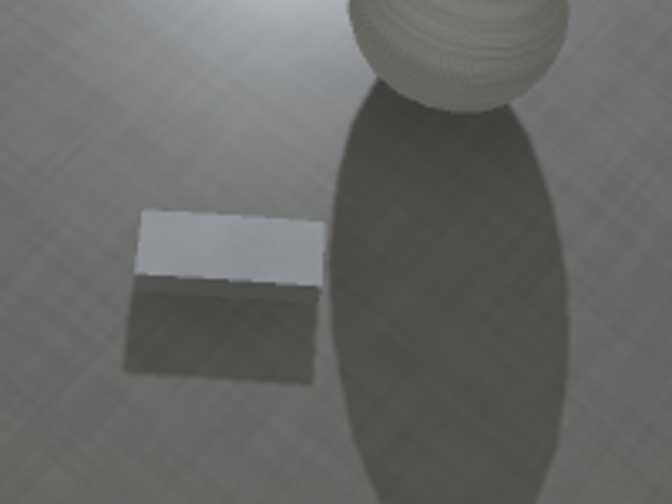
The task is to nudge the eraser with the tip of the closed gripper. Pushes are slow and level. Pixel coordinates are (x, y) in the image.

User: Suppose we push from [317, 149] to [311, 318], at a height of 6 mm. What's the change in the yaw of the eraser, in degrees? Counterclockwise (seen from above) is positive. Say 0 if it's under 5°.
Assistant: -58
